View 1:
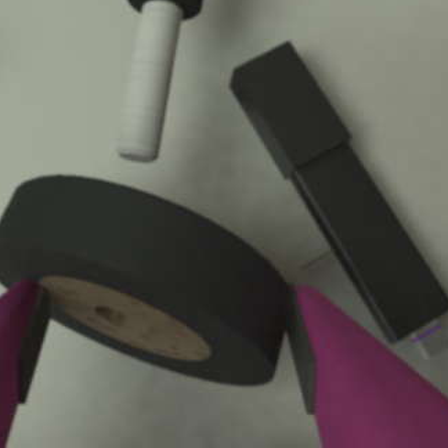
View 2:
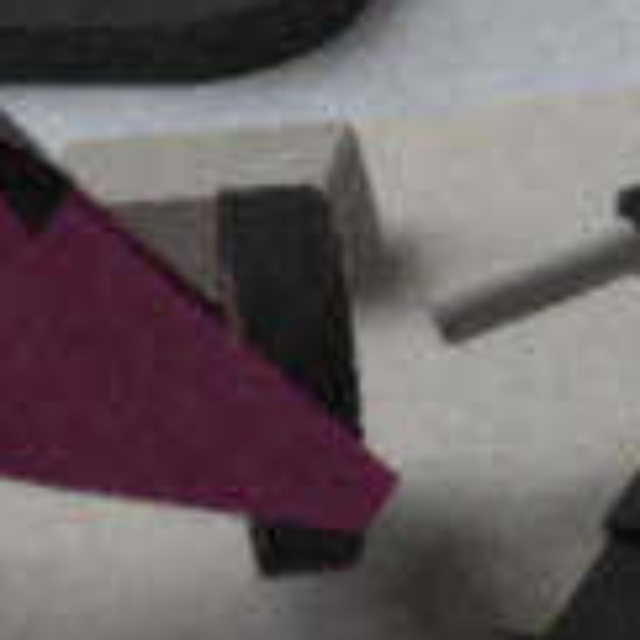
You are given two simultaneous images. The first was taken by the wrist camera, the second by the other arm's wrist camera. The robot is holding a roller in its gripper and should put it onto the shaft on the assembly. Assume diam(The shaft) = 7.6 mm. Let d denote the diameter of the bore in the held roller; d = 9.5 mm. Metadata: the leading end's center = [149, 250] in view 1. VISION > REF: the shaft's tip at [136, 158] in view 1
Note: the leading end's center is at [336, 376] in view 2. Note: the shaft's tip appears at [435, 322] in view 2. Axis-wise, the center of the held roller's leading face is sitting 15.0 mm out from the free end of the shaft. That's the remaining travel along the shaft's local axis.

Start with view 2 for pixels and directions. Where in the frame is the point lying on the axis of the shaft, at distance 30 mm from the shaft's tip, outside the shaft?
[211, 410]

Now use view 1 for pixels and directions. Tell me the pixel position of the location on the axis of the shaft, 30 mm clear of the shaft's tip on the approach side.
[102, 343]

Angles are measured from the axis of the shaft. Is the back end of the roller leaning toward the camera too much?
Yes

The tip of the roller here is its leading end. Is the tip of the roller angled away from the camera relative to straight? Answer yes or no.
yes

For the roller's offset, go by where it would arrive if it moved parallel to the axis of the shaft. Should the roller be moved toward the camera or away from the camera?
away from the camera

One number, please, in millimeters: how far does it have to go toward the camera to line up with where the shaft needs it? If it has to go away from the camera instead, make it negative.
-1.5 mm

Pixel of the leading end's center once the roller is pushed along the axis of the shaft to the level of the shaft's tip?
[163, 161]

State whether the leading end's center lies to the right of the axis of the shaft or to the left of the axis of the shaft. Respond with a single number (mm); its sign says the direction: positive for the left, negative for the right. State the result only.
-4.8

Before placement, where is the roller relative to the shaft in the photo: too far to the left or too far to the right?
It's too far to the right.

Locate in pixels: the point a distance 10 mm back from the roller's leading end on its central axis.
[126, 309]

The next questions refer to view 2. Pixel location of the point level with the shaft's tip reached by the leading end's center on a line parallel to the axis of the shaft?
[448, 332]
